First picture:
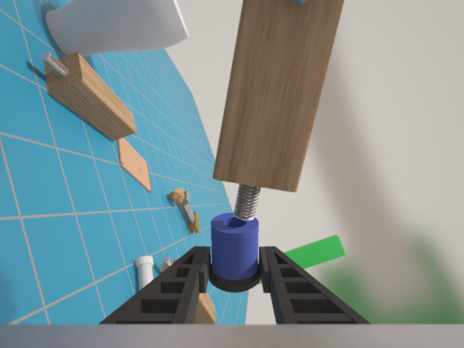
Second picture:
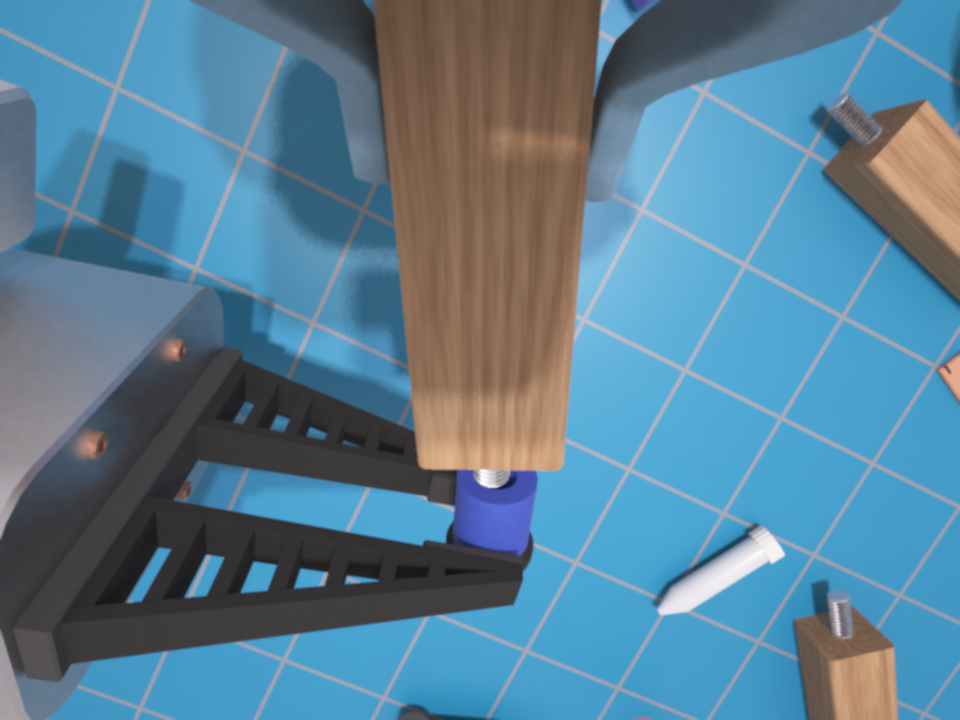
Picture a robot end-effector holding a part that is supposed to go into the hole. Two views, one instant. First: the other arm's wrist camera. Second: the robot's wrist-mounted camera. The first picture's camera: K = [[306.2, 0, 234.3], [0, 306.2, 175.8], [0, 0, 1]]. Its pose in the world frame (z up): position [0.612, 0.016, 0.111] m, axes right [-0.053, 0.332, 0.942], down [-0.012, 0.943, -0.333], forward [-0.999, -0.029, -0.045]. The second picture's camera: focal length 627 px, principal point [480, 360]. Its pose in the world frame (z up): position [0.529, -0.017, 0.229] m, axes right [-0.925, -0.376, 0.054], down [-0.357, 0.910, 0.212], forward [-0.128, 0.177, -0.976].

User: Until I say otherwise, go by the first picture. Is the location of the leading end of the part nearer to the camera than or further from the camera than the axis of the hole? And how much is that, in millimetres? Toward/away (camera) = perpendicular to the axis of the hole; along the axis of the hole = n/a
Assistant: Nearer, 1.5 mm
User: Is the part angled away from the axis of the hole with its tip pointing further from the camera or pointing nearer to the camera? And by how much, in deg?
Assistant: Further, 5°
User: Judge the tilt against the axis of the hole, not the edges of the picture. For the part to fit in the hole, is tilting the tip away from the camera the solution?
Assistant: No
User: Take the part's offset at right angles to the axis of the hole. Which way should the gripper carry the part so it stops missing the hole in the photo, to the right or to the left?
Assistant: It should carry it to the left.
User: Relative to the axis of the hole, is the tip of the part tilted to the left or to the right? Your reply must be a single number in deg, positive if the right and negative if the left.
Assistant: -10
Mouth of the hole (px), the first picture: [234, 222]
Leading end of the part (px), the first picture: [243, 215]
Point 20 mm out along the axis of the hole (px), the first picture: [234, 169]
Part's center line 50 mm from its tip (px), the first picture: [273, 71]
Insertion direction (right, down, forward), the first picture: [0.00, 0.96, 0.29]
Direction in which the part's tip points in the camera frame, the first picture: [-0.17, 0.91, 0.37]
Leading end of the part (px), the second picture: [491, 473]
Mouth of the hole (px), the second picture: [497, 475]
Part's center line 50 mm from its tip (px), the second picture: [490, 274]
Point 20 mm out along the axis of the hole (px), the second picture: [506, 401]
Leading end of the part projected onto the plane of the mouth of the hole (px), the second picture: [490, 485]
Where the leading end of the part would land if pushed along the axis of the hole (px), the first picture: [243, 224]
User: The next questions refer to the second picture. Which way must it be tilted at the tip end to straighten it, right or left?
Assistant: left
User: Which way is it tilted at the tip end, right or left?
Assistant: right
